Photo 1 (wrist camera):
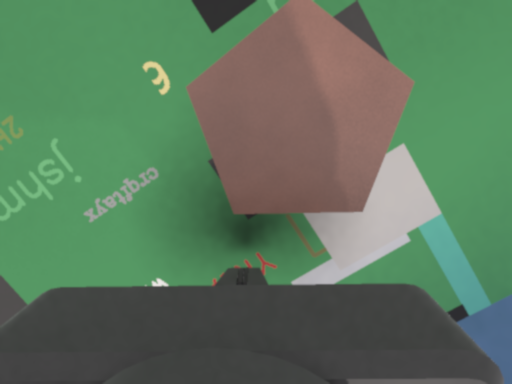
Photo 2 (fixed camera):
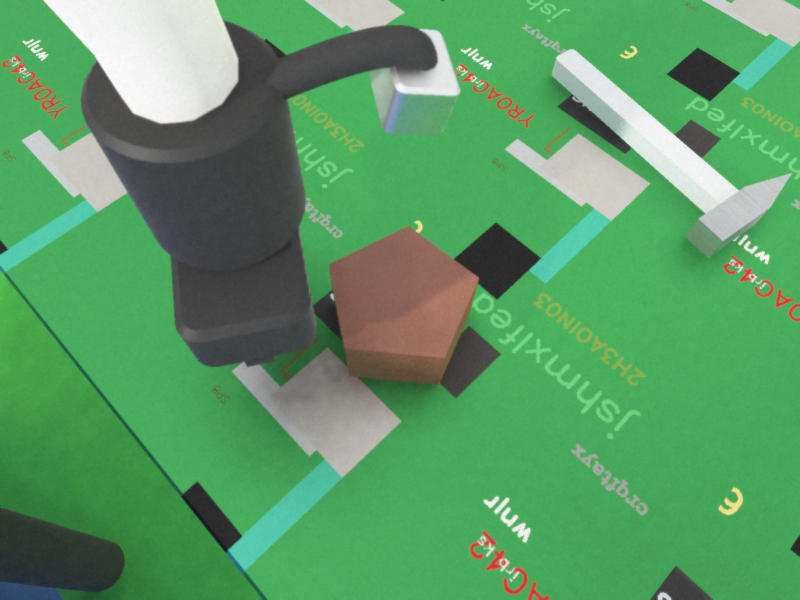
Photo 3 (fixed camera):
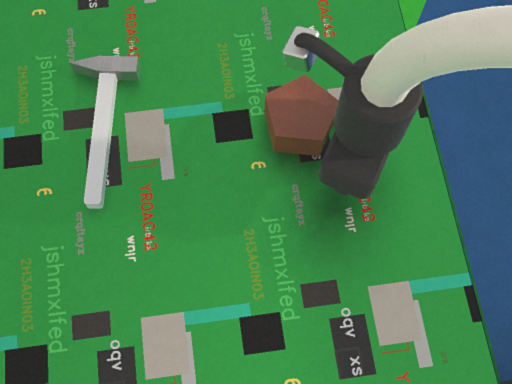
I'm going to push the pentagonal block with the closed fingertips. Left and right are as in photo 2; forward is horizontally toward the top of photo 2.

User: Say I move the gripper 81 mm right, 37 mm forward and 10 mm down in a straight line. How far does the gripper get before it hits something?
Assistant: About 37 mm
